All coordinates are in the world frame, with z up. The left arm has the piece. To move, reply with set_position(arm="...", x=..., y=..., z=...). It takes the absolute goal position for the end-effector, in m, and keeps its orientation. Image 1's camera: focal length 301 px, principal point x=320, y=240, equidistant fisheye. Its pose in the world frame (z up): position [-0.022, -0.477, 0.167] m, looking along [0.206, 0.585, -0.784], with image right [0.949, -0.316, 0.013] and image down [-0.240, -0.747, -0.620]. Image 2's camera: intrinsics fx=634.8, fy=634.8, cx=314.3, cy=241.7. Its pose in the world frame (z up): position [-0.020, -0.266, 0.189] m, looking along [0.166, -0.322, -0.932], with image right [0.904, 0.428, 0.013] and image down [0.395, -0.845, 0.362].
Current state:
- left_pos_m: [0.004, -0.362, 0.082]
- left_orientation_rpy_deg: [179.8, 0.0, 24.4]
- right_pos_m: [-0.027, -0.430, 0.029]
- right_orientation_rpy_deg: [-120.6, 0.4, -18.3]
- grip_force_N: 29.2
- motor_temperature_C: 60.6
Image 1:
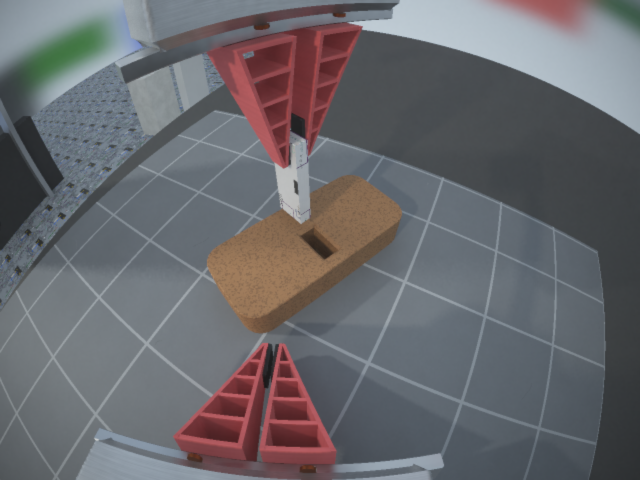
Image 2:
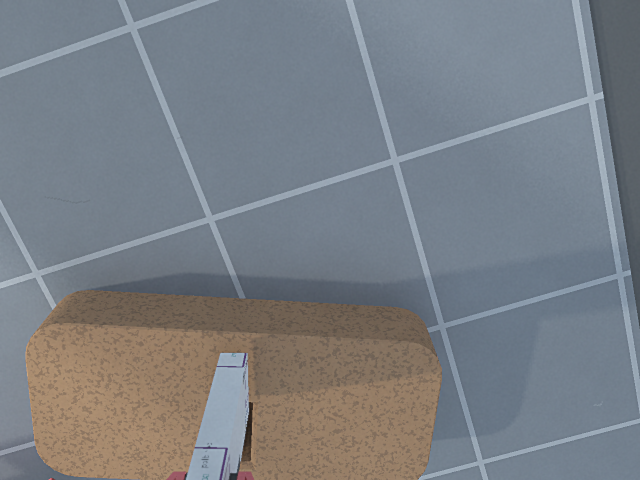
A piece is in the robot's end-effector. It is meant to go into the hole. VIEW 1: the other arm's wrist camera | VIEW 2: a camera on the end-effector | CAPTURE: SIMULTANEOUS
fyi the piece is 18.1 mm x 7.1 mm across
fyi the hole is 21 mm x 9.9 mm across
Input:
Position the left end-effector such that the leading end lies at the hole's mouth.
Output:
set_position(arm="left", x=0.012, y=-0.382, z=0.077)

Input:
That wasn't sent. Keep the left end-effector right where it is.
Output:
set_position(arm="left", x=0.004, y=-0.362, z=0.082)
